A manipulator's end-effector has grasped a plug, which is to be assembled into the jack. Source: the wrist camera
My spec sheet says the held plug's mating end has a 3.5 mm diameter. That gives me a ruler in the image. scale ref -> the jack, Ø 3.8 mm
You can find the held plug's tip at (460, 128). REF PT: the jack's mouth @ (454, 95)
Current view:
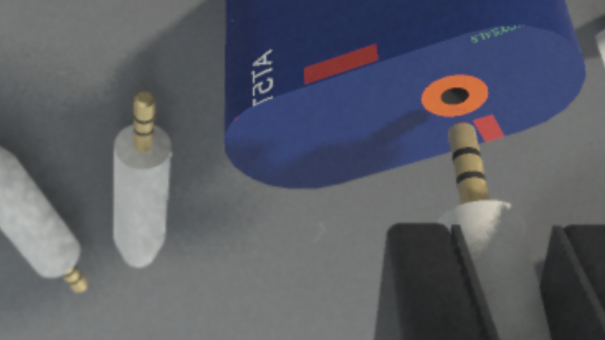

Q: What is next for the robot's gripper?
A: It's lined up and straight, so guide it straight in.
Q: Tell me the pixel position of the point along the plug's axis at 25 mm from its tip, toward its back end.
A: (496, 309)
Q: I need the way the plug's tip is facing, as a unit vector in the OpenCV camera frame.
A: [-0.02, -0.74, 0.67]
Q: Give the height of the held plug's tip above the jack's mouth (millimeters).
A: 5 mm
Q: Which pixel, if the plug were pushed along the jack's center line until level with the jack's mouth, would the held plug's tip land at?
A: (454, 95)
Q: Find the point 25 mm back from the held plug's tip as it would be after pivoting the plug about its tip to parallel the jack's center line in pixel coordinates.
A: (495, 309)
